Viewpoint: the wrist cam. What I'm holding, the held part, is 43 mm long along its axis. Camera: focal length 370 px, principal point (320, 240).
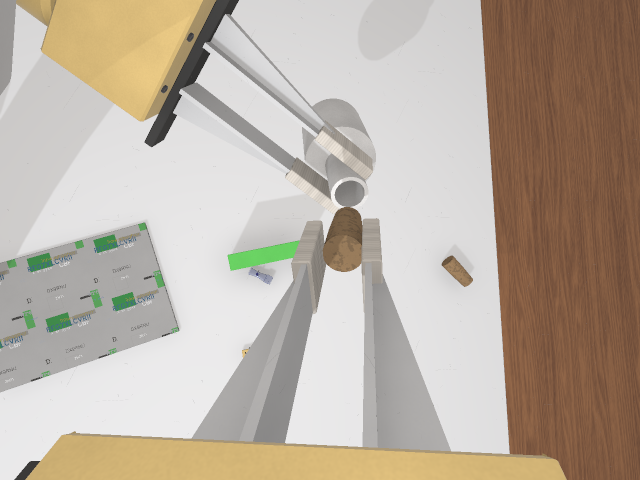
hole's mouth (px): (349, 194)
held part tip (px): (347, 219)
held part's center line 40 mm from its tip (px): (343, 250)
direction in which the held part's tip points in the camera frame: [0.12, -0.44, 0.89]
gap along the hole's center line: 29.3 mm
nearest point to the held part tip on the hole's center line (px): (356, 218)
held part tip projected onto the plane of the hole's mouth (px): (341, 195)
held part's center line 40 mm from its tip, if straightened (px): (357, 263)
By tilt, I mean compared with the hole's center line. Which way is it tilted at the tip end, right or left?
right
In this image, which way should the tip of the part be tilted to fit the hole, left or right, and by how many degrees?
Left, 8 degrees
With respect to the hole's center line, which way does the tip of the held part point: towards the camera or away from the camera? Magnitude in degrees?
away, 13 degrees
